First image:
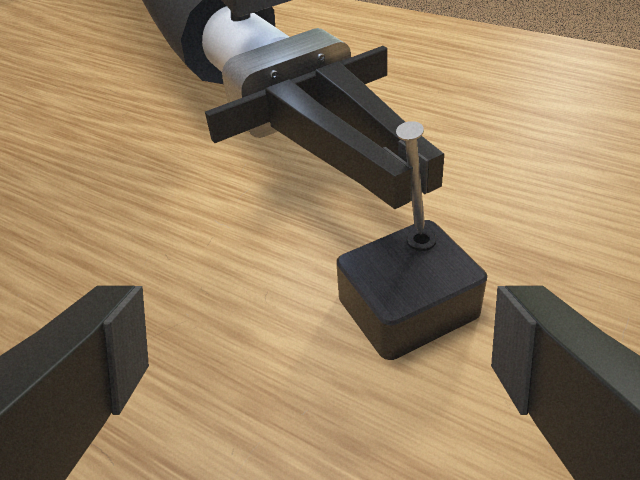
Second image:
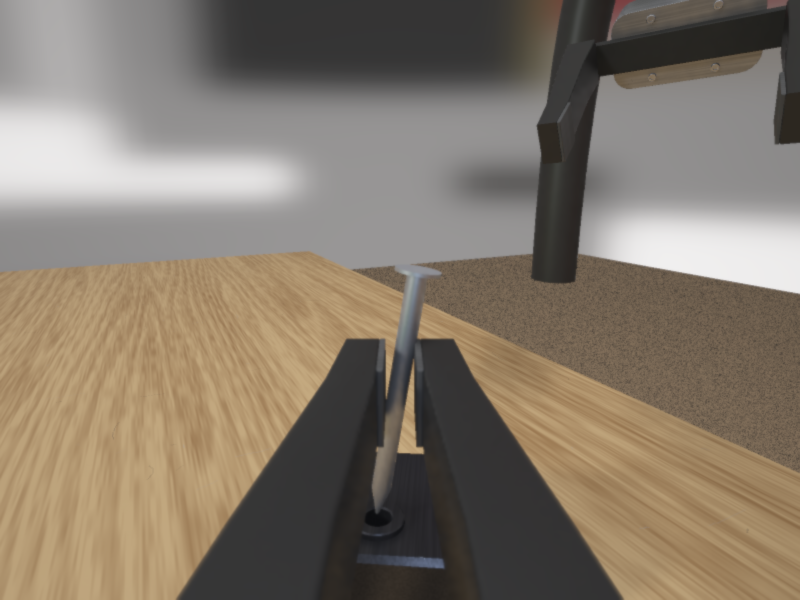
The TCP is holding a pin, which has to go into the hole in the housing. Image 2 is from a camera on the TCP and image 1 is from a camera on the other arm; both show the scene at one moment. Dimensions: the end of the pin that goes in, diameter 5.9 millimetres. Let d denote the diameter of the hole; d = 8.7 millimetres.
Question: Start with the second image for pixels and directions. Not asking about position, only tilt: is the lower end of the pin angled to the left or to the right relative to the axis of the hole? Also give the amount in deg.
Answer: left, 9°
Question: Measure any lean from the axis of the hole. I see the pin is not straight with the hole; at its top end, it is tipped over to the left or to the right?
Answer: It is tipped to the right.
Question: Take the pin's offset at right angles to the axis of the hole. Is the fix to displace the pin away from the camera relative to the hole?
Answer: Yes
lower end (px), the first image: (420, 234)
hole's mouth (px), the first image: (421, 237)
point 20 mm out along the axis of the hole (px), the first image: (423, 211)
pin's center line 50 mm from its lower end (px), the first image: (414, 170)
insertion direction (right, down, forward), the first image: [0.07, 0.72, 0.69]
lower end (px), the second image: (377, 512)
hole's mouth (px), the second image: (377, 516)
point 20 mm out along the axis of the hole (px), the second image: (377, 458)
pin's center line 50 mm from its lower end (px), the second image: (403, 360)
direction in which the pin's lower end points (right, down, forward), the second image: [-0.16, 0.96, 0.22]
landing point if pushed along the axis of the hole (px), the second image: (377, 518)
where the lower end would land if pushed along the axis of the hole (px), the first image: (420, 236)
